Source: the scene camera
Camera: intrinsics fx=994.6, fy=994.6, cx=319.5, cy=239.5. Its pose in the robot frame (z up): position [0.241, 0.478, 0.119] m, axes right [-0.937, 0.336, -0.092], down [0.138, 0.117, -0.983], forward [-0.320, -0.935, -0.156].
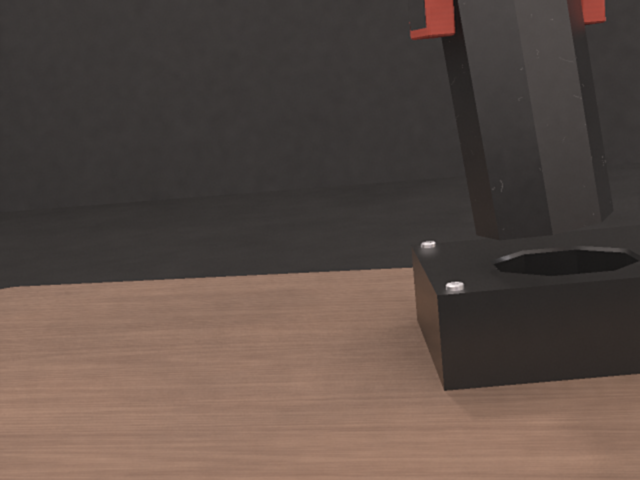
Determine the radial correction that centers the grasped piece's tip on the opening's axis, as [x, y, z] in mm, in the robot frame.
[-6.1, 0.5, 0.0]
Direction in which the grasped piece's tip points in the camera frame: [0.20, 0.97, 0.15]
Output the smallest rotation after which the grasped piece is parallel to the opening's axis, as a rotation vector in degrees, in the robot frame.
[-2, -6, 0]
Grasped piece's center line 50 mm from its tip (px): (515, 52)
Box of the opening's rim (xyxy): [494, 246, 638, 274]
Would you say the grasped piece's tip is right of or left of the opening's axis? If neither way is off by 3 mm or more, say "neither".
Left
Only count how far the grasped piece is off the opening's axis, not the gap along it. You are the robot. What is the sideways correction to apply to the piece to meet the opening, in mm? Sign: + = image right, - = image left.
+5.4 mm
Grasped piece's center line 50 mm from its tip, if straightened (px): (534, 49)
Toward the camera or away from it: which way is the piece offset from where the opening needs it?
Toward
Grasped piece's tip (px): (544, 223)
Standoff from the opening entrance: 11.7 mm
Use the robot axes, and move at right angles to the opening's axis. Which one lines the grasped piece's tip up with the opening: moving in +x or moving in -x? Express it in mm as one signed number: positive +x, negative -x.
-6.1
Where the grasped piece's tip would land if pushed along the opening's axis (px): (546, 262)
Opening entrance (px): (565, 259)
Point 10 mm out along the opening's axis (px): (563, 226)
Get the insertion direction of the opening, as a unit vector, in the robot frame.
[0.00, 0.00, -1.00]
